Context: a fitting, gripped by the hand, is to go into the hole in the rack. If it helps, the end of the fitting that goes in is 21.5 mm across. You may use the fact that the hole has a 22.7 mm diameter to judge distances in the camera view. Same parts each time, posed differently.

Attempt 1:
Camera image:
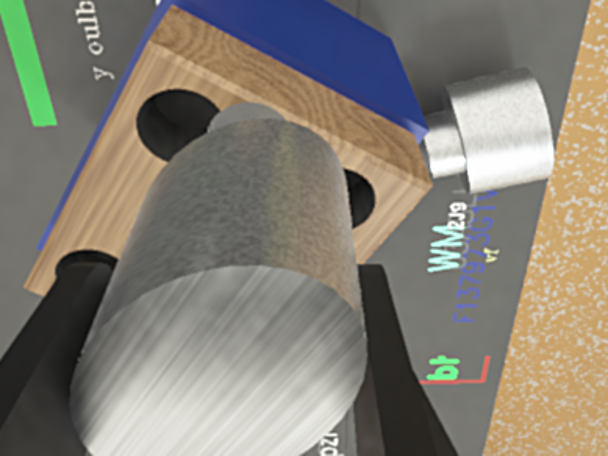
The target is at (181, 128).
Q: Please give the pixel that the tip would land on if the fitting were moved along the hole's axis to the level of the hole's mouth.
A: (250, 137)

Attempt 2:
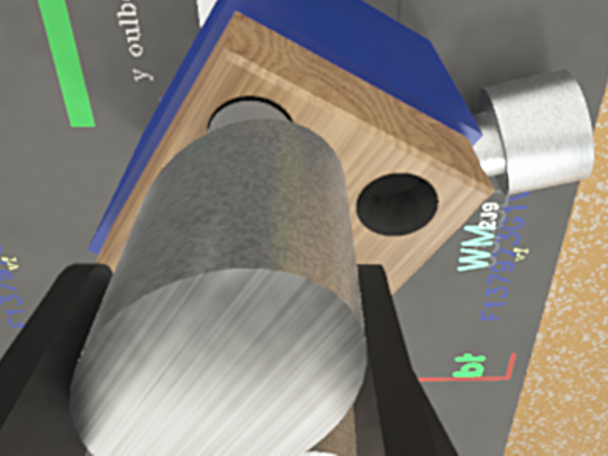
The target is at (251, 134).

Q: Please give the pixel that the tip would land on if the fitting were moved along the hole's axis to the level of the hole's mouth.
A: (251, 134)

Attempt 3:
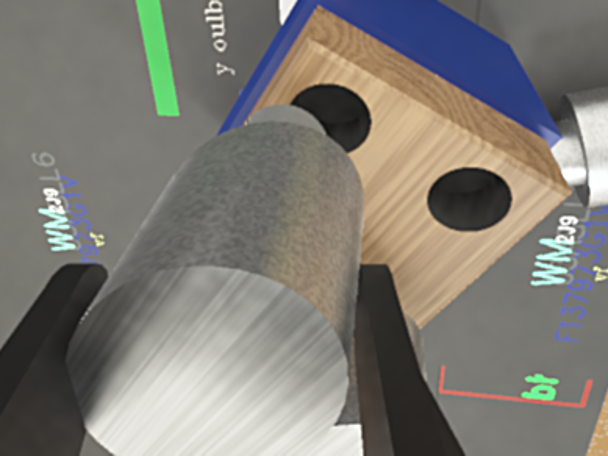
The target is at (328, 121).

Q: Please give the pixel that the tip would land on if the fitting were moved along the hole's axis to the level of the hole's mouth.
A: (292, 118)

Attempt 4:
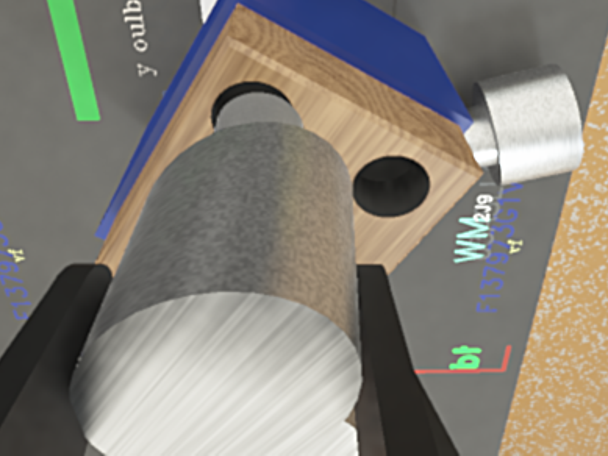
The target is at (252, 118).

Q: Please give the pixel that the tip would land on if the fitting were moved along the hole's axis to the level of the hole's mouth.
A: (263, 107)
